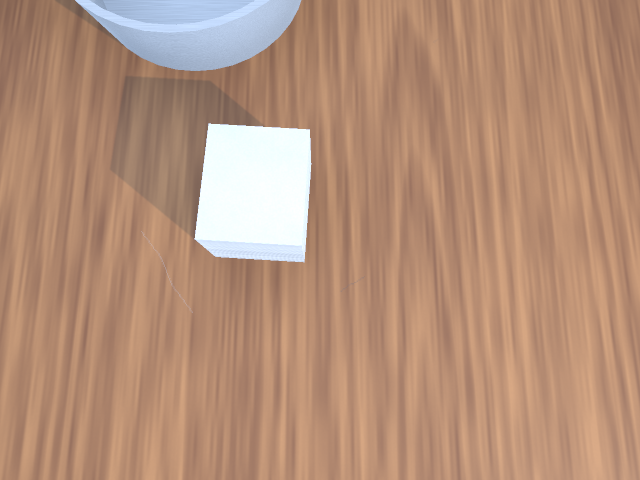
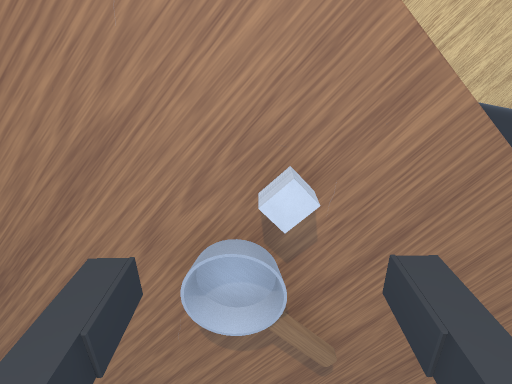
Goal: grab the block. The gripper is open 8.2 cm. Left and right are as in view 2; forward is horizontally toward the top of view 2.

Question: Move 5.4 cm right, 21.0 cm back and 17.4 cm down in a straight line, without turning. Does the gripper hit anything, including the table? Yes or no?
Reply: Yes
